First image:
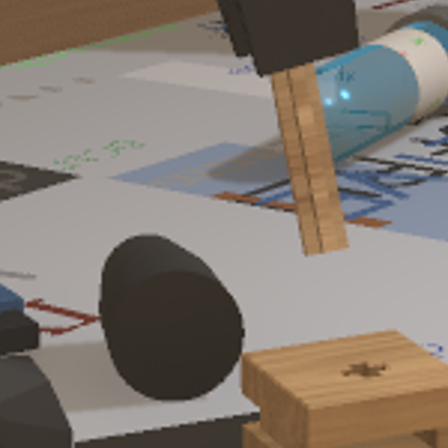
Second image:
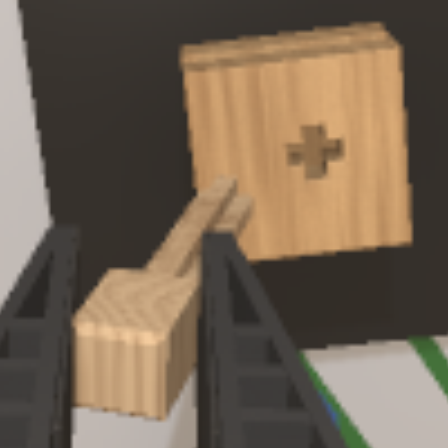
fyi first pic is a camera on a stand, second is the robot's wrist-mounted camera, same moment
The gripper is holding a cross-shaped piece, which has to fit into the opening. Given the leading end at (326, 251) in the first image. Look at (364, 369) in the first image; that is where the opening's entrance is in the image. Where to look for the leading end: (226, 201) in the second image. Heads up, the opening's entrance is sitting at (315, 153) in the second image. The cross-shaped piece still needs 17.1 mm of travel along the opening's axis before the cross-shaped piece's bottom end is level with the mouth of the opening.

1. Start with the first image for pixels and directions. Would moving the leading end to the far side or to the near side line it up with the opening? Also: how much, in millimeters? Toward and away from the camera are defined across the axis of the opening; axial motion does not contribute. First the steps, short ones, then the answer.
The first image: leading end at (326, 251), opening at (364, 369)
The second image: leading end at (226, 201), opening at (315, 153)
Let g be the gap along the axis, d the offset away from the first image's camera, and s the offset to the right in the first image
s ≈ -5.8 mm
In the first image it looks 20.2 mm out along the axis: 0.95 g + 0.32 d = 20.2
In the second image it looks -13.4 mm across the axis (right is positive): -0.77 d + 0.64 s = -13.4
Solving: g = 17.0 mm, d = 12.6 mm
So: Near side, 12.6 mm
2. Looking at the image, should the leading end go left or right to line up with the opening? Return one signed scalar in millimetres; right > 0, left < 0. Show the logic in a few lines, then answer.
Leading end at (326, 251), opening at (364, 369)
Gap along the axis ≈ 17.1 mm
Pushed straight in, it lands at (329, 346)
Its miss has a component of 34.1 px left
Scale that way ≈ 5.87 px/mm
Offset = 34.1 / 5.87 = 5.8 mm
So: +5.8
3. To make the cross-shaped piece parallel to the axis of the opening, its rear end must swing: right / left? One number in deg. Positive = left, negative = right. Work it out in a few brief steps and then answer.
Leading end at (326, 251)
30 mm back along its center line: (293, 79)
If it were straight, that would be at (321, 79)
The difference has a component of 29.0 px left
At about 5.93 px/mm, that's 29.0 / 5.93 = 4.9 mm
Its rear end leans asin(4.9 / 30) = 9° that way, so its leading end points right
So: -9
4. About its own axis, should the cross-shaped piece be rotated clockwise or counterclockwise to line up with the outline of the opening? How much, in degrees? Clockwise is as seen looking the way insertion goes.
Counterclockwise, 9°
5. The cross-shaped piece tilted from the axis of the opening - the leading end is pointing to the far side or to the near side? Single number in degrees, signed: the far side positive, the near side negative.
-14
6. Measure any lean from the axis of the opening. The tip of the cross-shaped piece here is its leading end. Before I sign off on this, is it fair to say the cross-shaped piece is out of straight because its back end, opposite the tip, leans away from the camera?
Yes
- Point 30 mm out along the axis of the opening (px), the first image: (360, 196)
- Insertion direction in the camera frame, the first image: [0.05, 0.95, 0.32]
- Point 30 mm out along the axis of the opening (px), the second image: (341, 215)
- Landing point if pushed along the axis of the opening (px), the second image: (220, 167)
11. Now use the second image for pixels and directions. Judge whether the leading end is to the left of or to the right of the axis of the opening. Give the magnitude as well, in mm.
Left, 13.7 mm
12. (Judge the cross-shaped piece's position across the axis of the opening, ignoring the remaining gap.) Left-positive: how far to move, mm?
-13.7 mm
